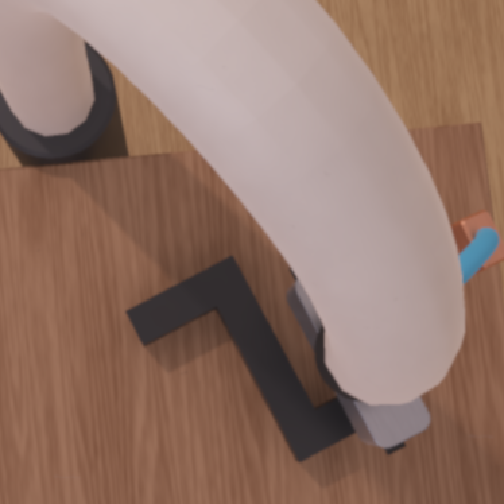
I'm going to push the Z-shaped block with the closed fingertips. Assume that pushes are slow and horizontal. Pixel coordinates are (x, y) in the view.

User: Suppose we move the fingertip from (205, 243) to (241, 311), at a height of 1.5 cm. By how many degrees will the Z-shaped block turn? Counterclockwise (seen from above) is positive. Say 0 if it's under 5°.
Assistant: 0
